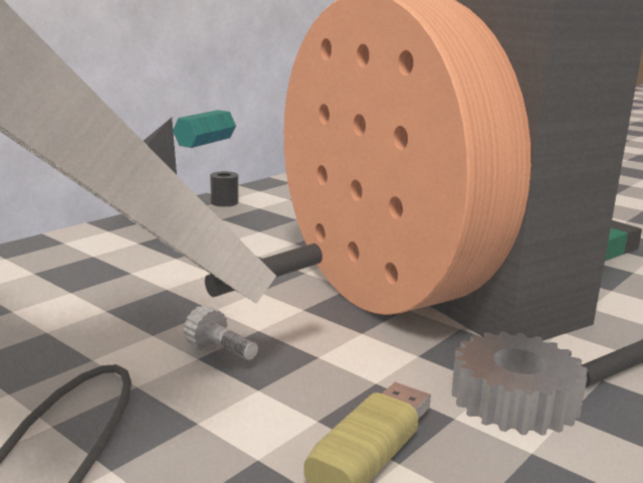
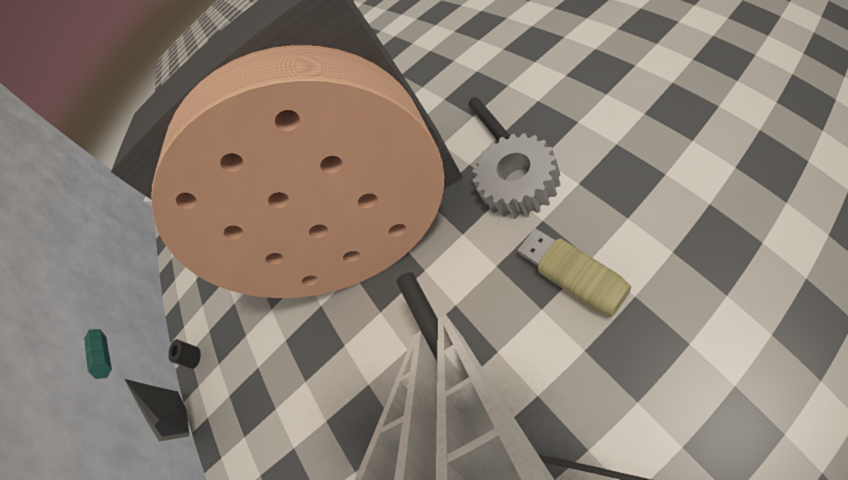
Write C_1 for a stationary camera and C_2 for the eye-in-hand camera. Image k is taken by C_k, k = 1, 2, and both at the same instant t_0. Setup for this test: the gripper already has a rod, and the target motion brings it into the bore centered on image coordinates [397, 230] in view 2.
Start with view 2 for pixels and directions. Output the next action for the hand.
Swing the rod's tail end 8° left, pivoting on its tip. Move the rod 3 mm right and 13 mm farther from the camera. Then push it straight in.
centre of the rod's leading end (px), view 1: [315, 253]
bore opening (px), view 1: [391, 273]
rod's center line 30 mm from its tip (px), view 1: [238, 277]
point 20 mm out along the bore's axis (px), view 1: [344, 283]
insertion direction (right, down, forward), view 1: [0.85, -0.15, 0.50]
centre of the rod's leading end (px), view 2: [405, 278]
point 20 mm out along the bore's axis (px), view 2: [410, 267]
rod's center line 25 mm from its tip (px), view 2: [435, 336]
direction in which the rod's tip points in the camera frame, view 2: [-0.42, -0.70, 0.57]
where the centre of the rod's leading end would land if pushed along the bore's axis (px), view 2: [384, 213]
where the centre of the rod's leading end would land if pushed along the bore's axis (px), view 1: [395, 238]
